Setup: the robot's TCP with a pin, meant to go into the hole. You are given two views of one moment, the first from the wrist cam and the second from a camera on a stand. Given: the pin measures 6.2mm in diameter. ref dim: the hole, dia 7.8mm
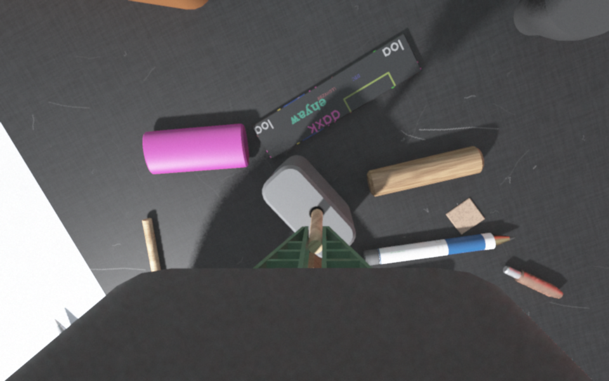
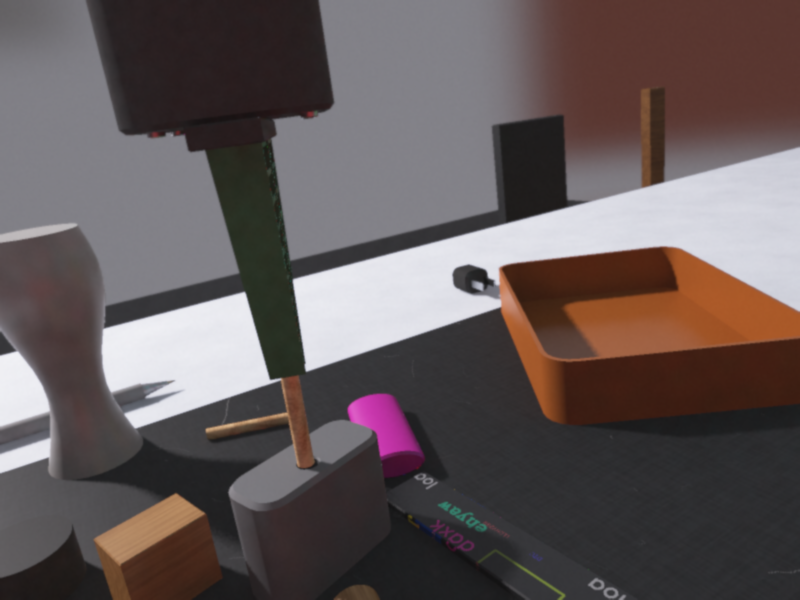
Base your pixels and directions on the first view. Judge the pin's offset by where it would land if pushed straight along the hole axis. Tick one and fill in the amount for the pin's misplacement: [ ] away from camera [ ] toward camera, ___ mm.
Away from camera, 1 mm
